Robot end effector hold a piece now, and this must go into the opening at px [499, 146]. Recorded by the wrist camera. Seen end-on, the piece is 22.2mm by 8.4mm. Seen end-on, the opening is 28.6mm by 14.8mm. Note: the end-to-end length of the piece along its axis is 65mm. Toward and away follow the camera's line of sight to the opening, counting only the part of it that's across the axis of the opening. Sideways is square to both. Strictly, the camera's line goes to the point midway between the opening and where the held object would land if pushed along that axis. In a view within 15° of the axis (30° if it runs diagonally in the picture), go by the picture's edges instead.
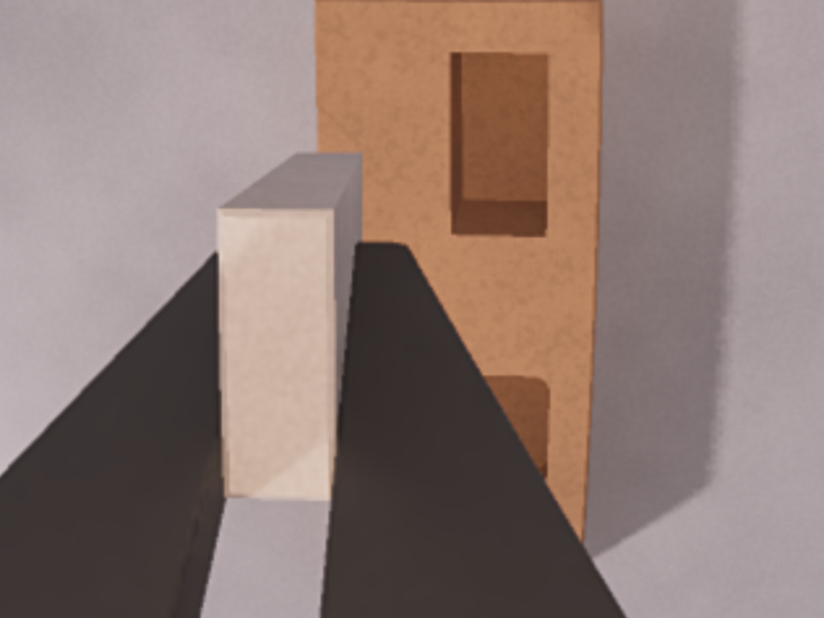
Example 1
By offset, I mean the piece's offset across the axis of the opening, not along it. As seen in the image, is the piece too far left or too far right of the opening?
Too far left

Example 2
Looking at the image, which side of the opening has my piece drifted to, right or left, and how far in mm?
Left, 15.8 mm

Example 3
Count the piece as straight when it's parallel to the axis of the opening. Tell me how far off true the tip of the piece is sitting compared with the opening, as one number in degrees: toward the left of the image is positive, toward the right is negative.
3.3°

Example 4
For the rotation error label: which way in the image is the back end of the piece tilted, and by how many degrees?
Right, 3.3°

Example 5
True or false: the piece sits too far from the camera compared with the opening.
True

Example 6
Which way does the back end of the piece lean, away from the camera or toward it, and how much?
Toward the camera, 13.0 degrees.

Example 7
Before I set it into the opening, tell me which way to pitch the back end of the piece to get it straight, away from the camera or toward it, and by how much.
Away from the camera by 13.0°

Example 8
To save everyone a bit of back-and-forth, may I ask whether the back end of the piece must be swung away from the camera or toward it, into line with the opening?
Away
